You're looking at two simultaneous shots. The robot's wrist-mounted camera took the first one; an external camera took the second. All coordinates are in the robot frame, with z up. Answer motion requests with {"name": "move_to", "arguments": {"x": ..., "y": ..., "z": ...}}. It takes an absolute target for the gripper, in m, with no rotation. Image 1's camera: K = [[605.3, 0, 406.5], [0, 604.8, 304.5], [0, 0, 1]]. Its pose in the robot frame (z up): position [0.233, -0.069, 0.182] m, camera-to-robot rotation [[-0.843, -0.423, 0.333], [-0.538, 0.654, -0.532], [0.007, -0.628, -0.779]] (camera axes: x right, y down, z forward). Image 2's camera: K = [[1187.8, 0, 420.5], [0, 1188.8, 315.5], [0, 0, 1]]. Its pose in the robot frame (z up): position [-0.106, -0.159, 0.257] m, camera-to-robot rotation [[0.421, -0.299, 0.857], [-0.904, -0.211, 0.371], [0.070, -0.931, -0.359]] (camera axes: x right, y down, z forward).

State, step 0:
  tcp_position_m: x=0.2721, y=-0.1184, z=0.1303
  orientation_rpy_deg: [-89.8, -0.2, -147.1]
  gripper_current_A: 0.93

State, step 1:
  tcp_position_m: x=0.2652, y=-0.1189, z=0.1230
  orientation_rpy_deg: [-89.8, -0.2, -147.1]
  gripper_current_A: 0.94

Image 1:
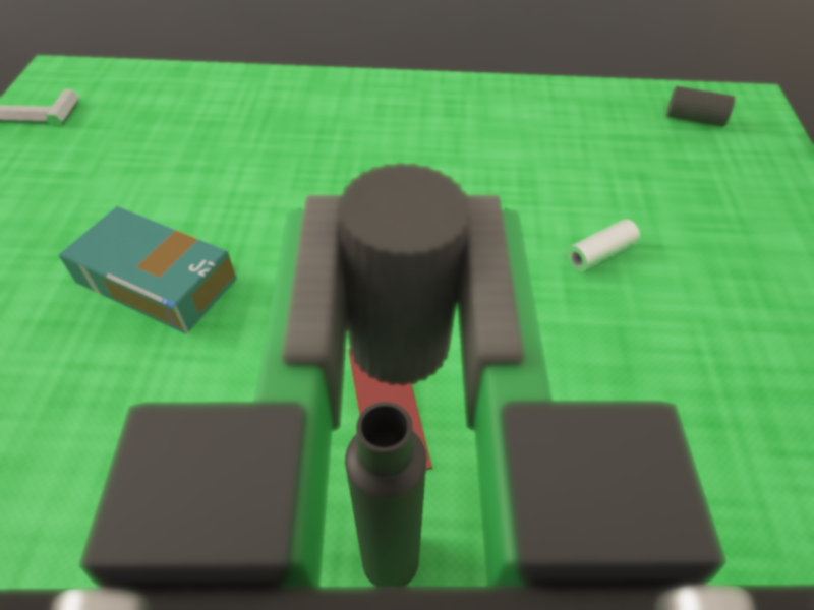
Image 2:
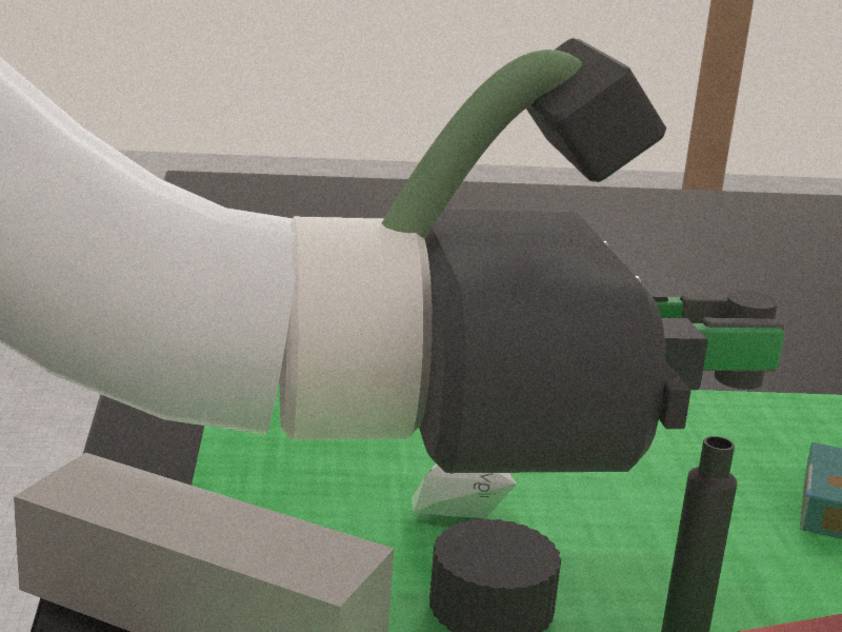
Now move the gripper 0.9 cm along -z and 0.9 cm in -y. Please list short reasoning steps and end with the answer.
Now at x=0.2652, y=-0.1189, z=0.1230
Move by x=0.0000, y=-0.0090, z=-0.0090
x: 0.2652 + 0.0000 = 0.2652
y: -0.1189 - 0.0090 = -0.1279
z: 0.1230 - 0.0090 = 0.1140
Answer: {"name": "move_to", "arguments": {"x": 0.2652, "y": -0.1279, "z": 0.1140}}
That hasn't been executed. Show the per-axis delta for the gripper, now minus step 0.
x=-0.0069, y=-0.0005, z=-0.0073
